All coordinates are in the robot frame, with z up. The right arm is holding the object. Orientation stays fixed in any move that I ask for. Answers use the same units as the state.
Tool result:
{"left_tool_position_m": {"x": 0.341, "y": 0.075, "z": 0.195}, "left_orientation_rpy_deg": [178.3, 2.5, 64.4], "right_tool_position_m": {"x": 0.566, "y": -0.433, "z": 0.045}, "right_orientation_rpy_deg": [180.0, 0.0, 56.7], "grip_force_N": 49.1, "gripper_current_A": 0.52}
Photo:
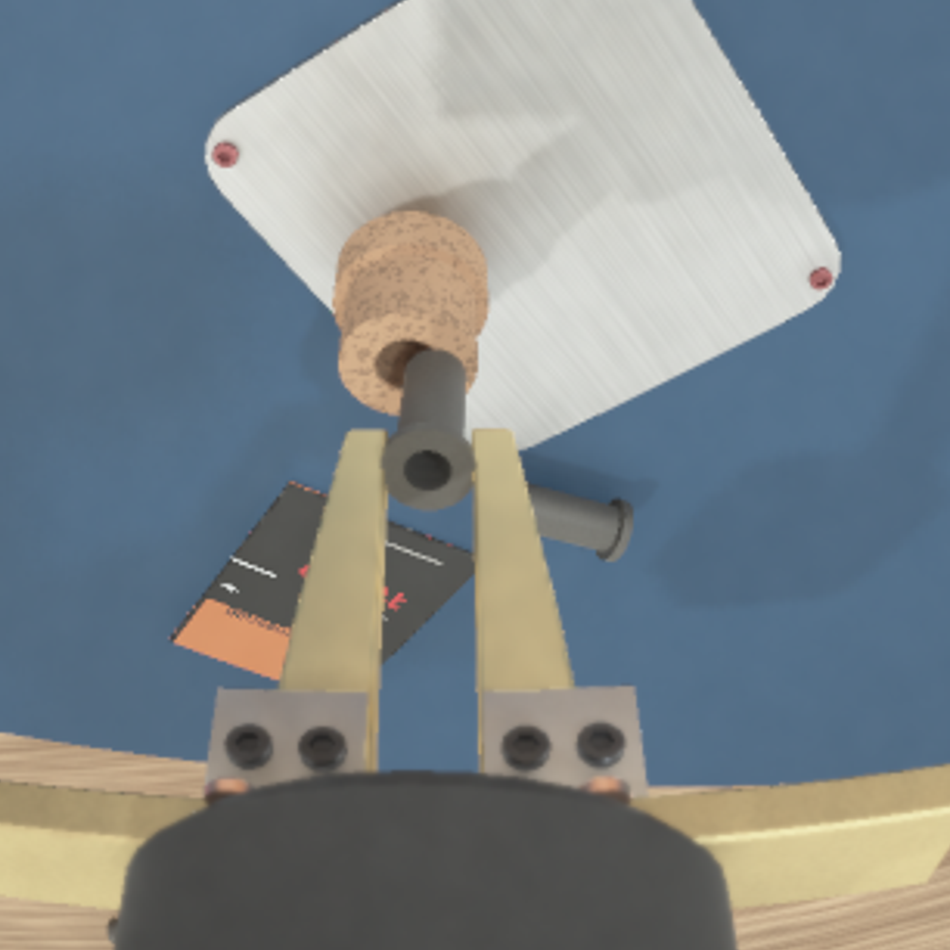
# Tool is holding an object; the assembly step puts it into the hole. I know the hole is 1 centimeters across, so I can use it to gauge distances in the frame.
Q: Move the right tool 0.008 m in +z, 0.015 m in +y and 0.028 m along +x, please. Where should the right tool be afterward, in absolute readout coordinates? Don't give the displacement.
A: {"x": 0.594, "y": -0.418, "z": 0.053}
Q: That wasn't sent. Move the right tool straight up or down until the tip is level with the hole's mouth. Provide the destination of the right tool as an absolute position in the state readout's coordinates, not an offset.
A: {"x": 0.566, "y": -0.433, "z": 0.044}
